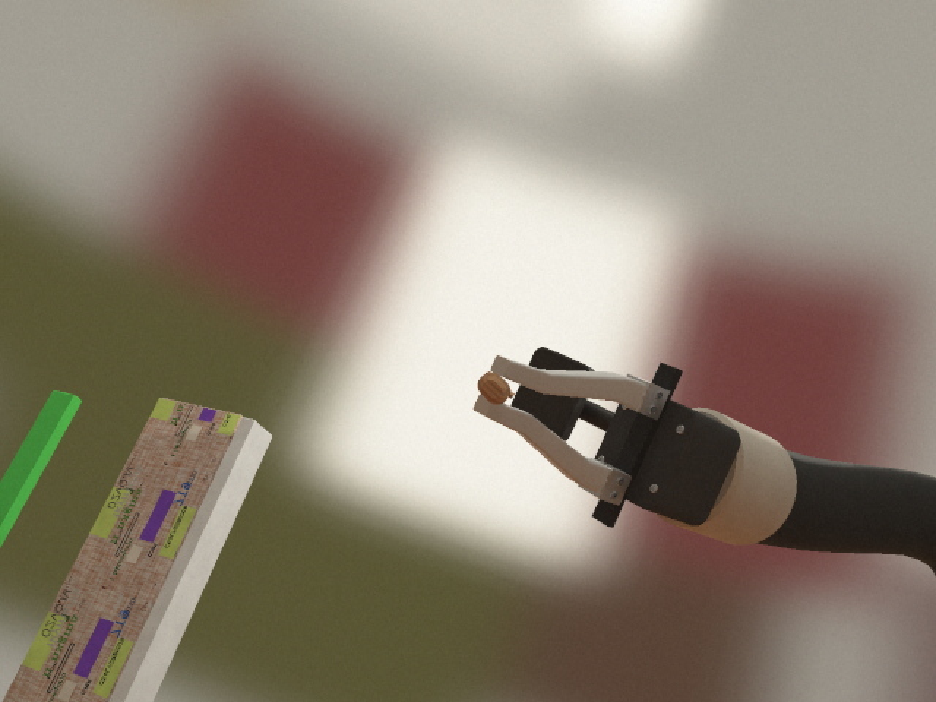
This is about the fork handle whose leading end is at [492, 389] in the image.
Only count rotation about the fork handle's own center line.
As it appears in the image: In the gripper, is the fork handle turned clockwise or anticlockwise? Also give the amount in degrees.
clockwise, 18.3°
